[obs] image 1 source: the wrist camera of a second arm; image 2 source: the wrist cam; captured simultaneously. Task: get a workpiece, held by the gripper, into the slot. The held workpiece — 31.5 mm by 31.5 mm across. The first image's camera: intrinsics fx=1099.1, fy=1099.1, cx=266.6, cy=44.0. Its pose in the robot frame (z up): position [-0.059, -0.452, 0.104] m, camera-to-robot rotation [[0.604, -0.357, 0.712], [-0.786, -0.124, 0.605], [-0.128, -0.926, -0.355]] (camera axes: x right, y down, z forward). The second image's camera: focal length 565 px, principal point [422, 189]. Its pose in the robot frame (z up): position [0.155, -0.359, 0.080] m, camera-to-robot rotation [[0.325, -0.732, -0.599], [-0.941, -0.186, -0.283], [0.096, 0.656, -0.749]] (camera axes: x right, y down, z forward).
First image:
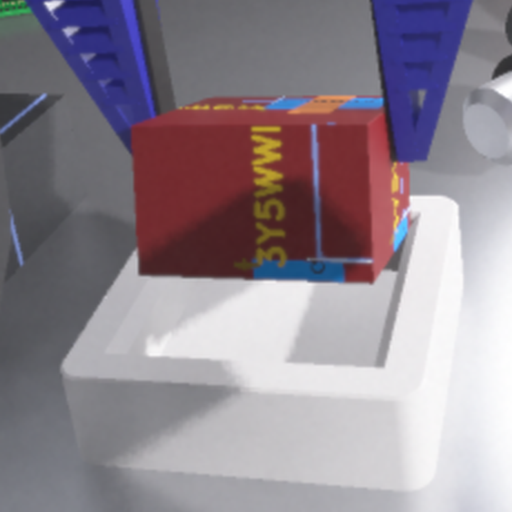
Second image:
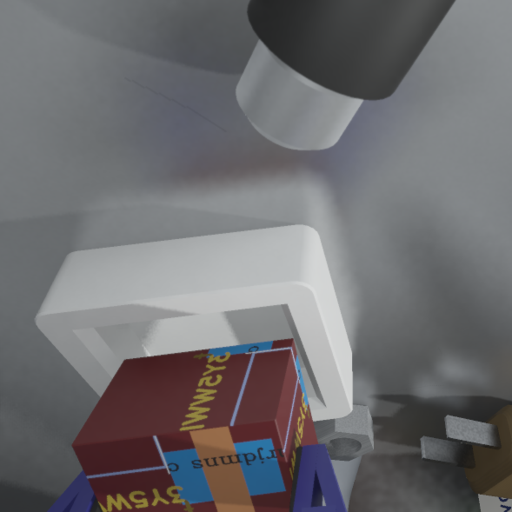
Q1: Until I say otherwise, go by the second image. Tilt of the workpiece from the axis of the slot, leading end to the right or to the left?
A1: Right
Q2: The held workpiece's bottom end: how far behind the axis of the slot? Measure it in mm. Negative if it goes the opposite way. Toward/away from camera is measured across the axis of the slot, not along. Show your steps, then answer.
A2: The second image: leading end at [229, 411], slot at [214, 373]
The first image: leading end at [284, 249], slot at [274, 277]
Let g be the gap along the axis, d the offset away from the second image's camera, and s the offset to the right in the second image
s ≈ 4.2 mm
In the second image it looks 6.8 mm out along the axis: 0.86 g + 0.51 d - 0.01 s = 6.8
In the first image it looks 3.6 mm out along the axis: 0.84 g - 0.41 d - 0.35 s = 3.6
Solving: g = 6.9 mm, d = 1.8 mm
=> 1.8
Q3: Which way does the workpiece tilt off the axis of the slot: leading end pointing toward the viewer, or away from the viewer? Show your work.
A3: If it were straight, the workpiece would be seen about 62° from end-on
It's seen about 46° from end-on
Its tail end leans 62 - 46 = 16° toward the viewer, so its leading end points away from the viewer
=> Away
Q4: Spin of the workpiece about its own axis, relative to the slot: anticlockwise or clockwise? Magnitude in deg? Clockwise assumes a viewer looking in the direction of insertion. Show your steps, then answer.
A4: Across its leading end, its midline runs from [149, 422] to [308, 401]
Matched to the slot, that would run from [149, 422] to [308, 401]
So it's rolled about 0°
=> 0°
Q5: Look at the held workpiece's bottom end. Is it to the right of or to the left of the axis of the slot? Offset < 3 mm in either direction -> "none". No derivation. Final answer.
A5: Right
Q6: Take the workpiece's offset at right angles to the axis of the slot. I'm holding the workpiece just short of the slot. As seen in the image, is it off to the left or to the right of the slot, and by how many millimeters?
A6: To the right, 4.2 mm
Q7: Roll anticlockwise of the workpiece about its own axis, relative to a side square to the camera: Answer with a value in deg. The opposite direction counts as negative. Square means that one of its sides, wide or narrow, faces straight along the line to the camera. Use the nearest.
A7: 27
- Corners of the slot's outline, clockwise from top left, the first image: [198, 214], [407, 218], [371, 357], [122, 344]
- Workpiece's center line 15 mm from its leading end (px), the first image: [279, 145]
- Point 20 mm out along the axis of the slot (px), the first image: [256, 156]
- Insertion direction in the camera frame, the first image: [0.13, 0.93, 0.36]
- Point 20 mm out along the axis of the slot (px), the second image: [193, 475]
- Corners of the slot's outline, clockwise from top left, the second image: [88, 335], [279, 311], [316, 405], [160, 424]
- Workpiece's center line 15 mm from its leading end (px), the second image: [208, 476]
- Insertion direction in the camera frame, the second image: [-0.10, -0.66, 0.75]
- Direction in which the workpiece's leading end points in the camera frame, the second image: [-0.07, -0.39, 0.92]
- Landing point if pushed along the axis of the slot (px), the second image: [234, 380]
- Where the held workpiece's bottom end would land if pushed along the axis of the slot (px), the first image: [290, 290]
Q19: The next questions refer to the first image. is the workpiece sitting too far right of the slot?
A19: yes
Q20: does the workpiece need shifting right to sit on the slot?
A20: no
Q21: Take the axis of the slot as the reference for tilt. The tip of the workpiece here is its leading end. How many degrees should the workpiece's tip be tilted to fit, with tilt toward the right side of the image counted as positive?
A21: 6°
